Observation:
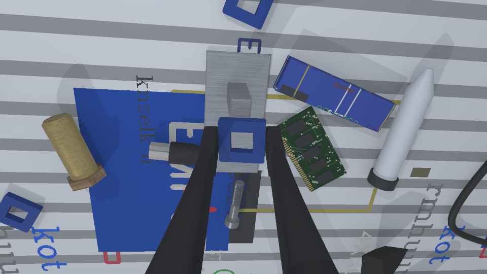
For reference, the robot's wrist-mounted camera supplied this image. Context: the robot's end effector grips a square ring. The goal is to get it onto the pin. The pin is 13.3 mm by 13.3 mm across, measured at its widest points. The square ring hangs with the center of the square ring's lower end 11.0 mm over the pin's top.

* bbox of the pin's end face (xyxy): [231, 101, 250, 118]
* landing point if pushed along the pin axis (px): (240, 131)
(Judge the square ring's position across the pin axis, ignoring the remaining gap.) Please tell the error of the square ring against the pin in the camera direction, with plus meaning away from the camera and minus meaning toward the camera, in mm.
+14.5 mm
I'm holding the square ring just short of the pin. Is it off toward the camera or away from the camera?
It's off away from the camera.
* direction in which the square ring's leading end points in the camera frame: [0.09, -0.47, 0.88]
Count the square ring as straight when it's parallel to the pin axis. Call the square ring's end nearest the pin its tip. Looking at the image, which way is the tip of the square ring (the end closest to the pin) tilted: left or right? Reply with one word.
right
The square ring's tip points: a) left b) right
b
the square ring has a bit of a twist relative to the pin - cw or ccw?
ccw
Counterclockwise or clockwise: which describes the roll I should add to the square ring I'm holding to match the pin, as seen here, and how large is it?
Clockwise, 4°.
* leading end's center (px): (242, 138)
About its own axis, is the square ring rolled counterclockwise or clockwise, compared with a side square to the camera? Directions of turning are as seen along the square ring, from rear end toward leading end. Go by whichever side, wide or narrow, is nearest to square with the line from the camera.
counterclockwise
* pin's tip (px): (240, 109)
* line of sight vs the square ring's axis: 28°
